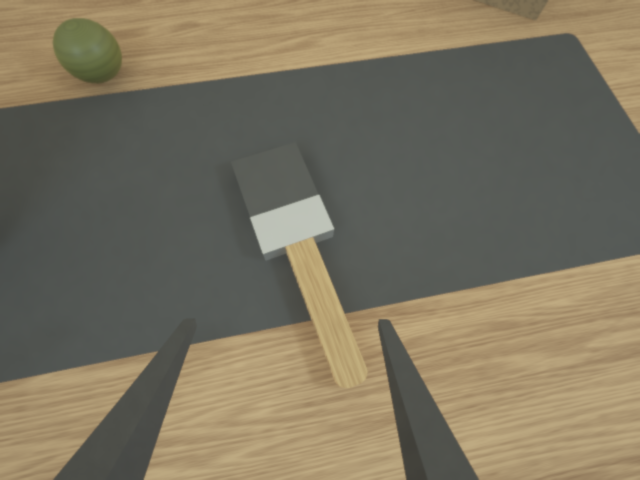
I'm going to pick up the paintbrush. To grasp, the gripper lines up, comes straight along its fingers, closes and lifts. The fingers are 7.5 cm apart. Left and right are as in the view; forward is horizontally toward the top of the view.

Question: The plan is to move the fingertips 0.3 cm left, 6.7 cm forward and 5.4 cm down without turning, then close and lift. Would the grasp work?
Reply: No.

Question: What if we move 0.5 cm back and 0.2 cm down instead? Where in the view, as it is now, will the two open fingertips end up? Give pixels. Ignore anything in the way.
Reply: [195, 336] and [378, 336]

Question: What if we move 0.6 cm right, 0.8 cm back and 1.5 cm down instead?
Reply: [218, 346] and [387, 346]

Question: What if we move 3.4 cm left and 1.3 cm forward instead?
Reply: [118, 291] and [296, 292]

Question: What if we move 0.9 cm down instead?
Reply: [202, 325] and [374, 326]

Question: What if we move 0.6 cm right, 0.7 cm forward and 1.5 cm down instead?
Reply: [221, 313] and [384, 313]

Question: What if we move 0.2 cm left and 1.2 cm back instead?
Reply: [188, 351] and [375, 351]
